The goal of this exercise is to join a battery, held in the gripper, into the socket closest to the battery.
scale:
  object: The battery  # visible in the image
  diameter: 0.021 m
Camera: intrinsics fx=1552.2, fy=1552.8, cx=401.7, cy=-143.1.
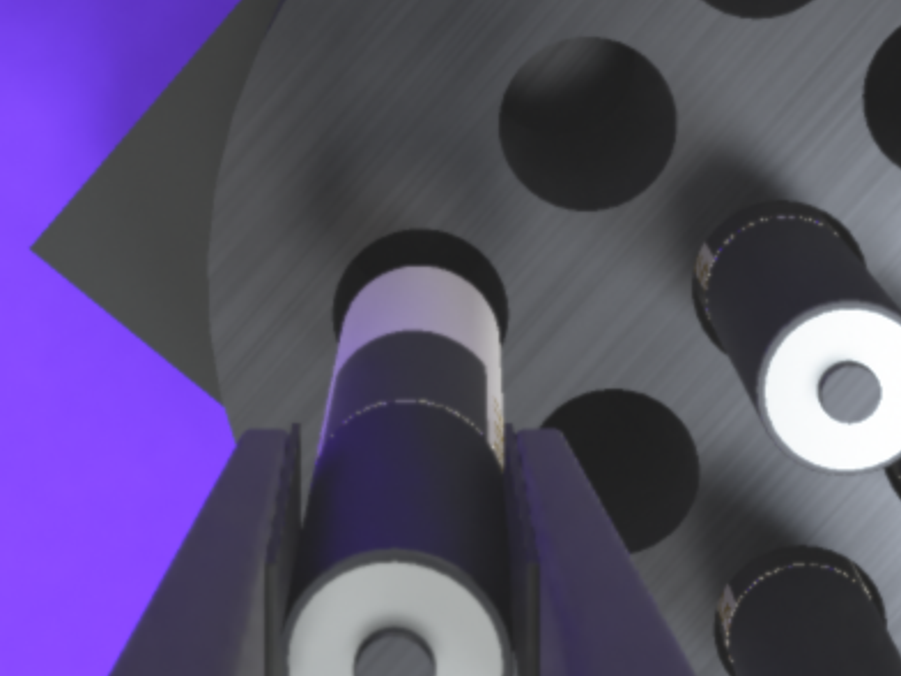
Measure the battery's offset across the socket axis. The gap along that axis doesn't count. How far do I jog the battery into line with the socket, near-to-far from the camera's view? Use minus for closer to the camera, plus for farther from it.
-2.4 mm

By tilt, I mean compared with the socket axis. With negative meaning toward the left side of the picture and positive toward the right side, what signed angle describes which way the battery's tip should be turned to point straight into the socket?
-2°

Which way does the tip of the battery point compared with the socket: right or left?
Right

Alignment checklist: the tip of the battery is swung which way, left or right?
right
